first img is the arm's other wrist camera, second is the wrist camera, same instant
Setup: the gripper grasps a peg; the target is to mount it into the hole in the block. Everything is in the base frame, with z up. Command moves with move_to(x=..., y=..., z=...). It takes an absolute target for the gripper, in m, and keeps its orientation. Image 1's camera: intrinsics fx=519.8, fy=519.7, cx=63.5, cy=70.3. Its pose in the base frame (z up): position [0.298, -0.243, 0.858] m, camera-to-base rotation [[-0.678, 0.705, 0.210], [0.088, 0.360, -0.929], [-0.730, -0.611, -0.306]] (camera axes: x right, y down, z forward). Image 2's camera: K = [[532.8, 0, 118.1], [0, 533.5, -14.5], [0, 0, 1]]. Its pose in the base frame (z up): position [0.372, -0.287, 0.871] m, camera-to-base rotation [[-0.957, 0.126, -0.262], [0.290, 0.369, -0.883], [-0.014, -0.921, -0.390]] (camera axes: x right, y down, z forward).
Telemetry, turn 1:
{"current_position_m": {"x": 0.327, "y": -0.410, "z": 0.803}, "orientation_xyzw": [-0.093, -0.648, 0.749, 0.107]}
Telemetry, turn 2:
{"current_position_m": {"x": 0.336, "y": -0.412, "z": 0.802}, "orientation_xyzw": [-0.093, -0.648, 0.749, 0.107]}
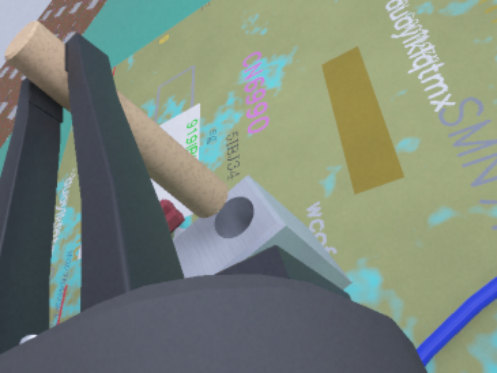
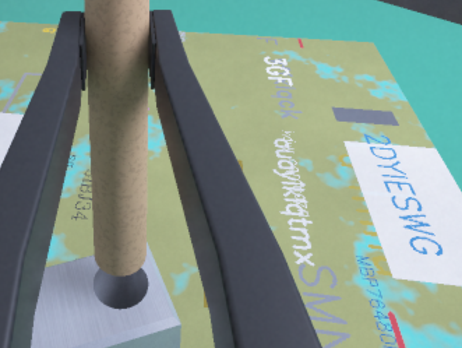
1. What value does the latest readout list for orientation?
[-0.093, -0.648, 0.749, 0.107]

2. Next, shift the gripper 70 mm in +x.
move_to(x=0.406, y=-0.412, z=0.802)
